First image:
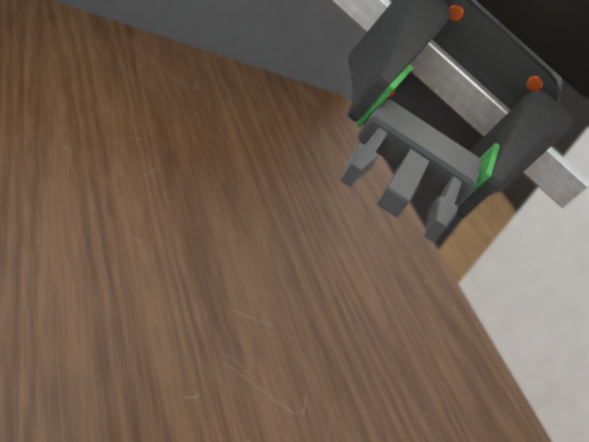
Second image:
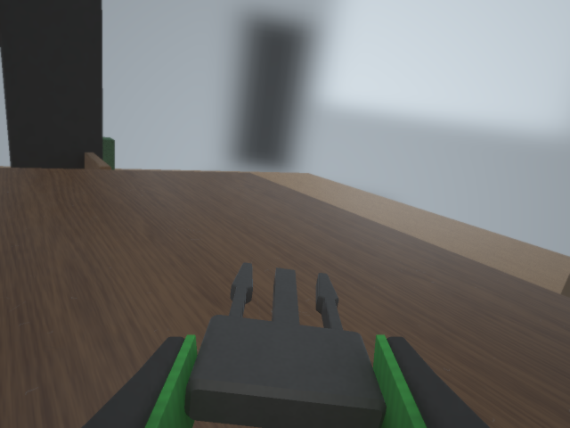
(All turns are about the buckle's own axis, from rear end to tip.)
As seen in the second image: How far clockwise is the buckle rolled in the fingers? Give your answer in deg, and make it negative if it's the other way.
9
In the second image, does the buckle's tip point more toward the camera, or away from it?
Away
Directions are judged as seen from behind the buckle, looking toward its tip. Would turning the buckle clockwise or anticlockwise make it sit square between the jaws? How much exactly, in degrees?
9 degrees anticlockwise
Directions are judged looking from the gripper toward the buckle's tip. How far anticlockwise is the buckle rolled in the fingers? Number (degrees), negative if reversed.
-9
